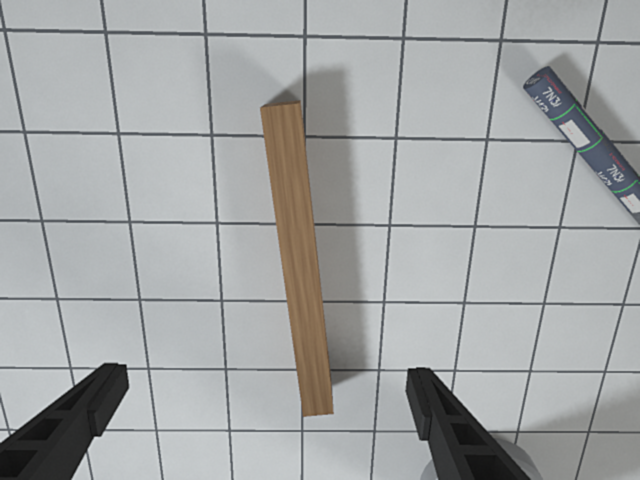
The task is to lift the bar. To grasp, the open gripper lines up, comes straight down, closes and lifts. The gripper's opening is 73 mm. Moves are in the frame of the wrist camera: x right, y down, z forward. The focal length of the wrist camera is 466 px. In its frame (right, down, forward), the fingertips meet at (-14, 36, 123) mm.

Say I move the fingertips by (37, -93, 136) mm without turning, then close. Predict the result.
A finger hits the bar on the way in.

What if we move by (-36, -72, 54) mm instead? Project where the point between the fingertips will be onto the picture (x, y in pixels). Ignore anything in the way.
(189, 147)
